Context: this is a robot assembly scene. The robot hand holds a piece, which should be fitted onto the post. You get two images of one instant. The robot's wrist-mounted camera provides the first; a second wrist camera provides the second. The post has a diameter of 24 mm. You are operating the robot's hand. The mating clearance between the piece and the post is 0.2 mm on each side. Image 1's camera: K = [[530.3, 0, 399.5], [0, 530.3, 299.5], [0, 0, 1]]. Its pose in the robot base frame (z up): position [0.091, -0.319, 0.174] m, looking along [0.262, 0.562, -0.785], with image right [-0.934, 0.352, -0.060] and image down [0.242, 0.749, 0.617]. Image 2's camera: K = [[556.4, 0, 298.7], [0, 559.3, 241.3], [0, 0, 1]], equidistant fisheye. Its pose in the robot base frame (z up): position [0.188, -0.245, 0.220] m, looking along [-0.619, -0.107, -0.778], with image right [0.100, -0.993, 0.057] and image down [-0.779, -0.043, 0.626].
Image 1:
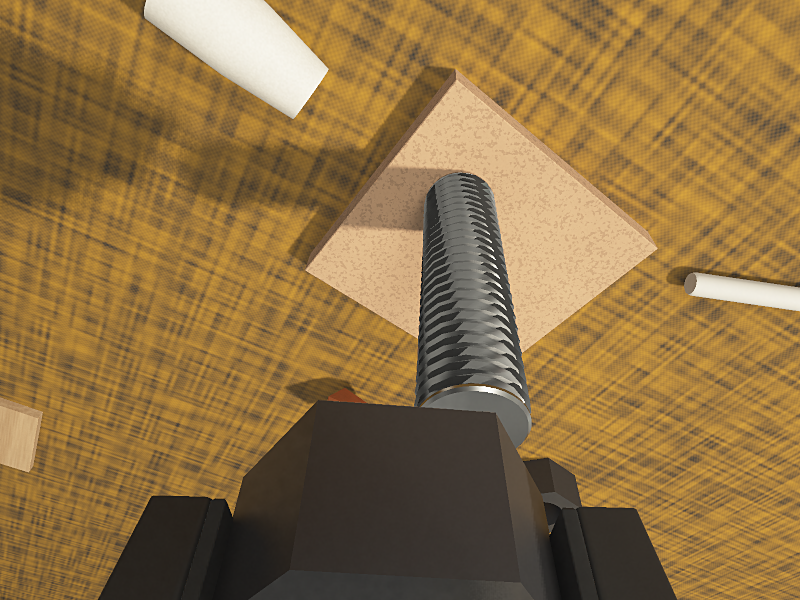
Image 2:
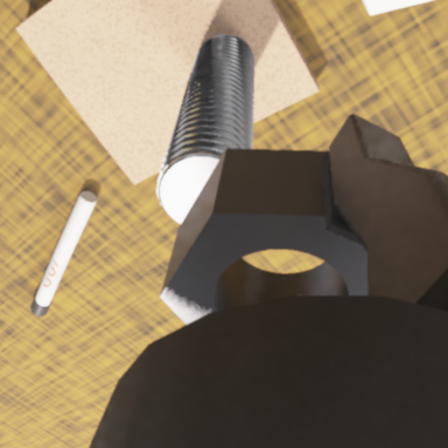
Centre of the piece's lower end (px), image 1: [394, 485]
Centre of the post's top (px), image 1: [472, 428]
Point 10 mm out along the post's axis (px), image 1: [475, 472]
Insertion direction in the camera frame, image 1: [0.06, -0.62, 0.78]
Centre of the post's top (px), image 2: [203, 195]
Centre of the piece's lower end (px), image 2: [284, 229]
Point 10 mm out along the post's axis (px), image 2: [200, 219]
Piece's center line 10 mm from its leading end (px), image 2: [283, 262]
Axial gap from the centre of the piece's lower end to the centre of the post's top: 23 mm
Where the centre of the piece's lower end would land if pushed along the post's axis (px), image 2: [281, 171]
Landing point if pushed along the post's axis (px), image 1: [403, 373]
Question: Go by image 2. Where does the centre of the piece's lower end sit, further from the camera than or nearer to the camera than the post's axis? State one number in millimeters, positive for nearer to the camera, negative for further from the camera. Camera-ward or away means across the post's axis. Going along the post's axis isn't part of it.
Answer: +8
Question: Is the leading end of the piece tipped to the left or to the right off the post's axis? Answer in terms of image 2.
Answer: Right
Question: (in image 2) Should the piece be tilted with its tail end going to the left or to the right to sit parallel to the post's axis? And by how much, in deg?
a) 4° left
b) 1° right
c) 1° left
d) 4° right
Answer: d
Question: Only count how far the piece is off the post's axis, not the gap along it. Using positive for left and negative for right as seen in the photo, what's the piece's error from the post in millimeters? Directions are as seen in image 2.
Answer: -19 mm
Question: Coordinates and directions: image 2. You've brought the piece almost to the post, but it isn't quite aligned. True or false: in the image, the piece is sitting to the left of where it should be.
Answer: False
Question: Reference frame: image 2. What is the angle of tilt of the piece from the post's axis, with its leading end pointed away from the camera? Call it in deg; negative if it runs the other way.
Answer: -1
